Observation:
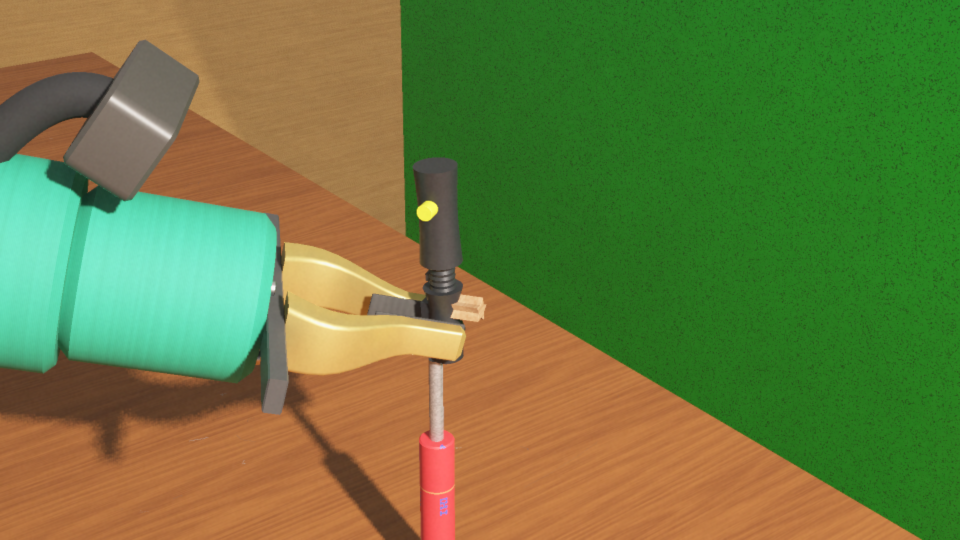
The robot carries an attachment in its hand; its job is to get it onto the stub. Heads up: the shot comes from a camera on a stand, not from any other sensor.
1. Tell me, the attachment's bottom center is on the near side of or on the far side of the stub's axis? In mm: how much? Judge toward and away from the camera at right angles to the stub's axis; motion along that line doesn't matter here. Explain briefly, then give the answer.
Bottom at (447, 356), stub at (435, 358)
Gap along the axis ≈ 0.4 mm
Pushed straight on, it lands at (447, 357)
Its miss has a component of 1.0 px to the far side
Scale that way ≈ 1.41 px/mm
Offset = 1.0 / 1.41 = 0.7 mm
So: 0.7 mm to the far side
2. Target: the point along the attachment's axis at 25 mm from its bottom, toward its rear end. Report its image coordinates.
(443, 293)
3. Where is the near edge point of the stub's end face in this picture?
(435, 362)
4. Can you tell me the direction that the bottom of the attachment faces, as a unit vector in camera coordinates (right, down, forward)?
[0.05, 0.90, 0.43]
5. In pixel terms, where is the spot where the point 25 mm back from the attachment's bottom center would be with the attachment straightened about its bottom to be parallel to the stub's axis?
(446, 293)
